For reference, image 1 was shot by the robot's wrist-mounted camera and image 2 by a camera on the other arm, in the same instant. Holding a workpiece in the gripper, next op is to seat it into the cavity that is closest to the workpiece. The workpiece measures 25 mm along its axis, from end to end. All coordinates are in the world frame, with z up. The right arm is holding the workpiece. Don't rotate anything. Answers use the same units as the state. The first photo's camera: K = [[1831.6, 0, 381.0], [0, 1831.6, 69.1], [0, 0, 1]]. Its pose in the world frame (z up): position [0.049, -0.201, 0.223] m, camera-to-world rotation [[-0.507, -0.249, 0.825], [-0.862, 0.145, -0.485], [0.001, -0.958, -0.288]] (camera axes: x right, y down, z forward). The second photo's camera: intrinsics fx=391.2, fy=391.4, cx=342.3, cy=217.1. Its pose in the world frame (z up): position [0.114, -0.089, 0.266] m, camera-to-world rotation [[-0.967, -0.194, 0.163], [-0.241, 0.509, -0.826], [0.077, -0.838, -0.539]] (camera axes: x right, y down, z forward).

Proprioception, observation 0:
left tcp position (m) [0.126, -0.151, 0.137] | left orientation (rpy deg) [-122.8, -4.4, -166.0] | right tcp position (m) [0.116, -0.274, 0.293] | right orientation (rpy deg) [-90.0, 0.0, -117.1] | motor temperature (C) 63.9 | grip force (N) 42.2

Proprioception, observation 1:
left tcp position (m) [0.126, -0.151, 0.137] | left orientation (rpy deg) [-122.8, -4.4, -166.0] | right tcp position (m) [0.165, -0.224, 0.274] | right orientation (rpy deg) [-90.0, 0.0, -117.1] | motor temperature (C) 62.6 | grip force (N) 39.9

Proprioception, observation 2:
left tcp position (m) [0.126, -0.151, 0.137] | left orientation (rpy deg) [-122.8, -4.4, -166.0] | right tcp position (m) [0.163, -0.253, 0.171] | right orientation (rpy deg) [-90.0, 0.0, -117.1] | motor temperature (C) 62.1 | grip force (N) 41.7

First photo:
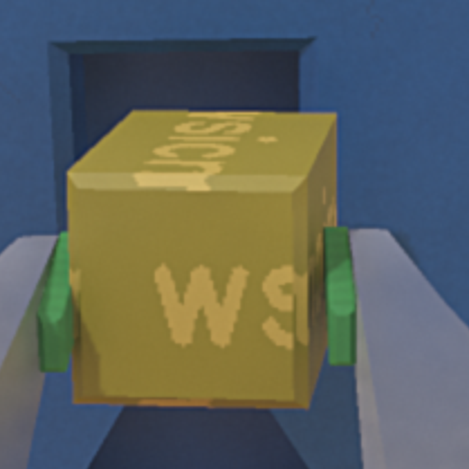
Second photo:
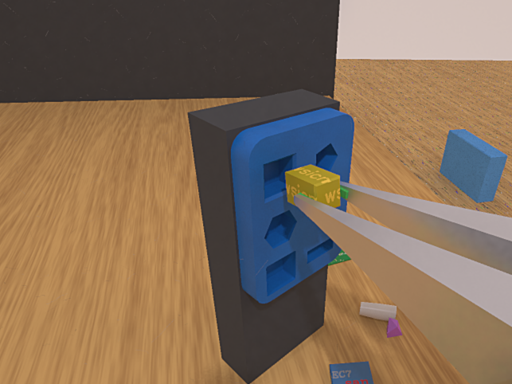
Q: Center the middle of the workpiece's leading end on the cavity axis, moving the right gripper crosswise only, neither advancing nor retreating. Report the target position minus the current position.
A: [0.002, 0.004, 0.001]
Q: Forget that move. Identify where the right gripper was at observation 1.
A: [0.165, -0.224, 0.274]
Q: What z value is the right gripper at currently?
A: 0.171
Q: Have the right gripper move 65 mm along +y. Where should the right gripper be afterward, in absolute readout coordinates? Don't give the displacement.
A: [0.163, -0.188, 0.171]
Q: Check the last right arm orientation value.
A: [-90.0, 0.0, -117.1]
